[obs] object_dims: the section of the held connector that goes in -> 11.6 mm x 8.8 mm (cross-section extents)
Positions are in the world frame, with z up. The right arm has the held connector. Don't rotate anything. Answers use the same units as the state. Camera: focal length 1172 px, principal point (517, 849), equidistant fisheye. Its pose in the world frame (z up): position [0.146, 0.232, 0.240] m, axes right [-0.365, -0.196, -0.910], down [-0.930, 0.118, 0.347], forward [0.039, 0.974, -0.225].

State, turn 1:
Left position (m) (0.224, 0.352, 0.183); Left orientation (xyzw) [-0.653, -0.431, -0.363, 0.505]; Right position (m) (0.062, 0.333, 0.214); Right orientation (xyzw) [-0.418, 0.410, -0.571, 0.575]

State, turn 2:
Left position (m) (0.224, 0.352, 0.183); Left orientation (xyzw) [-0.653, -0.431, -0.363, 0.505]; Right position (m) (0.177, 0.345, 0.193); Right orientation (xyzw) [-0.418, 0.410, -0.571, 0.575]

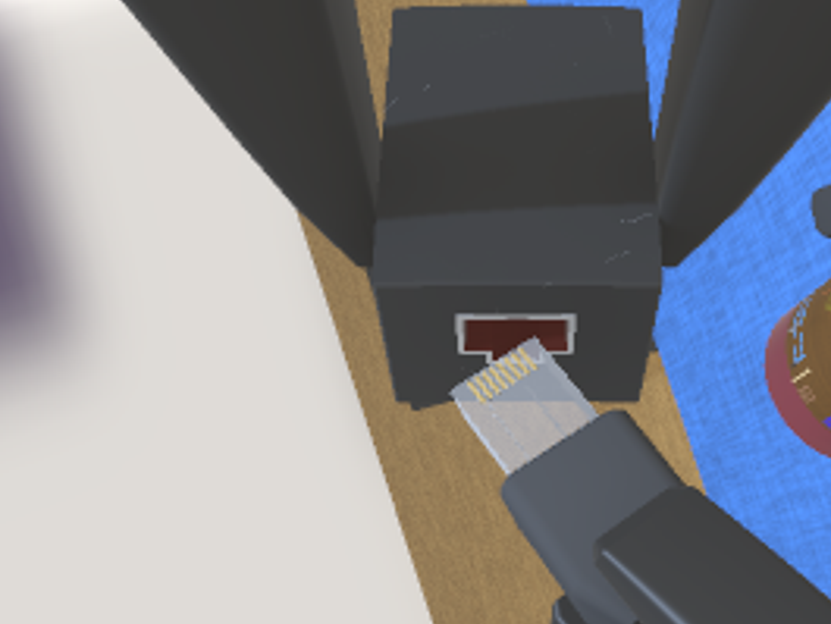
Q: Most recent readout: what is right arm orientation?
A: [-0.418, 0.410, -0.571, 0.575]
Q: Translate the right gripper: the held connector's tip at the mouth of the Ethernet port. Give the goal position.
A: (0.182, 0.345, 0.189)
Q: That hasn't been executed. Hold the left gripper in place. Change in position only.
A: (0.000, 0.000, 0.000)
